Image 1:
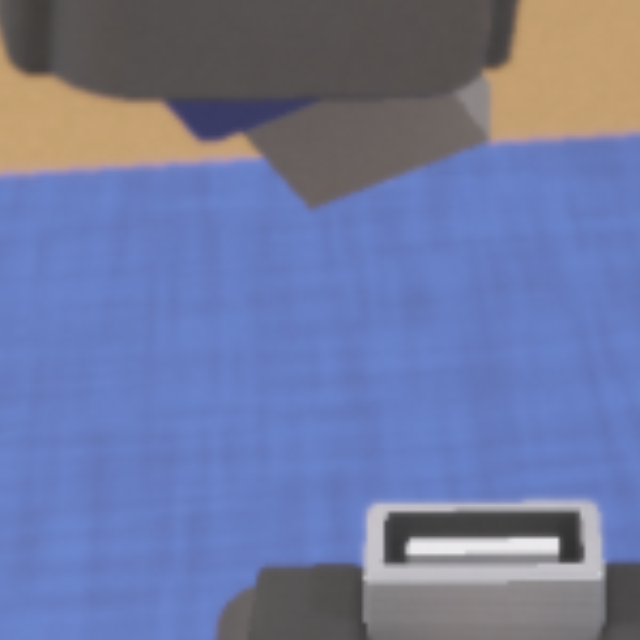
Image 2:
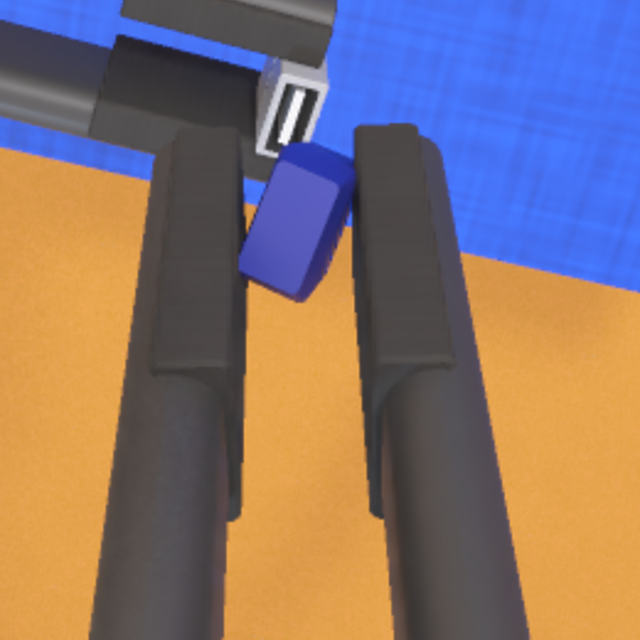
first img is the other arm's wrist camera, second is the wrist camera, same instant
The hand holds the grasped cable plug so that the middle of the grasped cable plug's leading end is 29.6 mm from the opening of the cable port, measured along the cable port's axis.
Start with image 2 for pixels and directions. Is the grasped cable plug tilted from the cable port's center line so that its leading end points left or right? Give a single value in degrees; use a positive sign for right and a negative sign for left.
7
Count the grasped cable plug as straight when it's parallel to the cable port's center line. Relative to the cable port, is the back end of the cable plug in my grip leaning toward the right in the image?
No
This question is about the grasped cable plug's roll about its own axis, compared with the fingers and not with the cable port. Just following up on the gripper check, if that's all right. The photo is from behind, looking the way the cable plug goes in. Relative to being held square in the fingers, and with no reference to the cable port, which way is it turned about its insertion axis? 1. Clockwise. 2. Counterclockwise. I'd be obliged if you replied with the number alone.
1
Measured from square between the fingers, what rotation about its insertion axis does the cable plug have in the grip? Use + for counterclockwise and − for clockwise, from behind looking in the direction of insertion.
-24°
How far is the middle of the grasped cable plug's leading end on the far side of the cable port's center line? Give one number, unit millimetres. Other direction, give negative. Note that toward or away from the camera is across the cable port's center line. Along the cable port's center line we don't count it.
-3.8
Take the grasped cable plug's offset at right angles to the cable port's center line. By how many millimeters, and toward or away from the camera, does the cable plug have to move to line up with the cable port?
3.8 mm away from the camera.
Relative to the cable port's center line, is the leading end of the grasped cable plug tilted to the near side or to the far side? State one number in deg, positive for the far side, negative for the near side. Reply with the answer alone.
32
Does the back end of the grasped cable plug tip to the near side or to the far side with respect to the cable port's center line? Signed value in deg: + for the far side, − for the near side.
-32
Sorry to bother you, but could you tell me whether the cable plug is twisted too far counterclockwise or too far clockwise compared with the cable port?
Clockwise
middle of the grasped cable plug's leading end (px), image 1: [401, 148]
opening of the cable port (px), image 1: [483, 537]
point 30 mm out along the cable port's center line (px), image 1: [479, 163]
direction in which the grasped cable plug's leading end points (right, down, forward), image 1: [0.47, 0.58, 0.66]
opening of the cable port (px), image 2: [291, 120]
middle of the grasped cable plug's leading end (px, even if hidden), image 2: [322, 203]
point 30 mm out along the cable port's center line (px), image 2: [293, 228]
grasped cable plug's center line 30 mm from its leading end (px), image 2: [297, 220]
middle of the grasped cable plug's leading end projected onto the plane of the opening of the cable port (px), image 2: [316, 100]
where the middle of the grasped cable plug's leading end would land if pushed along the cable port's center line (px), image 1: [413, 511]
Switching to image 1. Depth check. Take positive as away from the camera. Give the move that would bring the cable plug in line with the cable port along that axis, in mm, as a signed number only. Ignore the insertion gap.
-3.1
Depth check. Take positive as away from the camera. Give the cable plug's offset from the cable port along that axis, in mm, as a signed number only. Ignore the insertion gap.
+3.1
